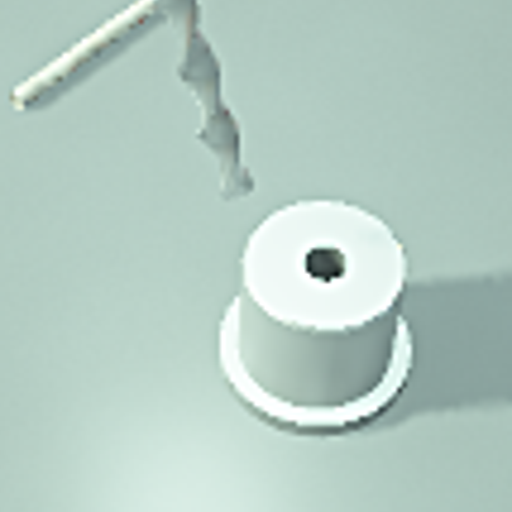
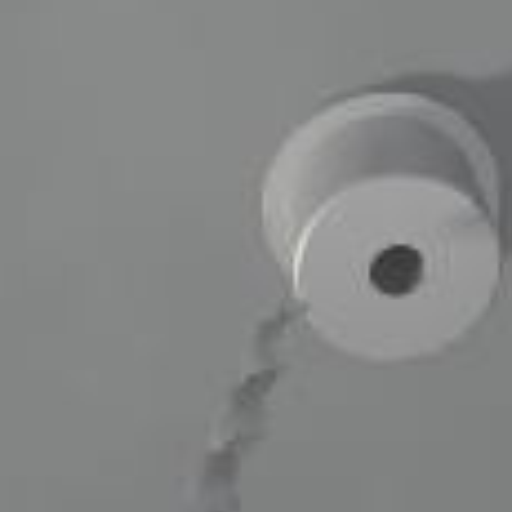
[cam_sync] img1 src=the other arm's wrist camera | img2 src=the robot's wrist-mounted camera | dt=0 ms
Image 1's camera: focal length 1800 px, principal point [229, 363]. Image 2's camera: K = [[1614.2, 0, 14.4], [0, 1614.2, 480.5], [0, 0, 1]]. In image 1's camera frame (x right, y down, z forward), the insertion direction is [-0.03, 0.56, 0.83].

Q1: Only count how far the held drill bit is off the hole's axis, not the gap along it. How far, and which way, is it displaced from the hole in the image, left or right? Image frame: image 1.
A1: 9.9 mm left
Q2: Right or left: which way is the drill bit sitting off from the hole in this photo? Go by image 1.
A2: left
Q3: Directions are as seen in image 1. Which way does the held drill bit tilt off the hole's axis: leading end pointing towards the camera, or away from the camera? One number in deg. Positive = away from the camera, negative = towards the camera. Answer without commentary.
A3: 4
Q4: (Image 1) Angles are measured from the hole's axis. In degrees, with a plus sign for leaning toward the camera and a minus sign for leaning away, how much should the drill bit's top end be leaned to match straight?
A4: -4°
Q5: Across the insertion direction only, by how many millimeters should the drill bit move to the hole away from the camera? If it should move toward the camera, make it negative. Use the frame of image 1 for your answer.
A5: -0.8 mm
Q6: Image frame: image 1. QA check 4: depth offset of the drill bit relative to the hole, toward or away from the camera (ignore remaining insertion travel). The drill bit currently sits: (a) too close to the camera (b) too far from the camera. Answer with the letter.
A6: b
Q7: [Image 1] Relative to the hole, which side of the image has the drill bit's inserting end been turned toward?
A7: Right
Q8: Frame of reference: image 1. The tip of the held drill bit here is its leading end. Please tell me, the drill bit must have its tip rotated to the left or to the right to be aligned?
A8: To the left.
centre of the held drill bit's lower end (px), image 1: [236, 191]
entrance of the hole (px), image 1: [325, 263]
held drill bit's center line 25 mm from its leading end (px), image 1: [183, 26]
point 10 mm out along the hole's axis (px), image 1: [333, 203]
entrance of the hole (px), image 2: [397, 270]
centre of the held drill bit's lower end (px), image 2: [286, 310]
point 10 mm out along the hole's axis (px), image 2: [411, 321]
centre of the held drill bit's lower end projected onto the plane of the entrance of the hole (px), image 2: [281, 262]
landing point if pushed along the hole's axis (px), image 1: [233, 249]
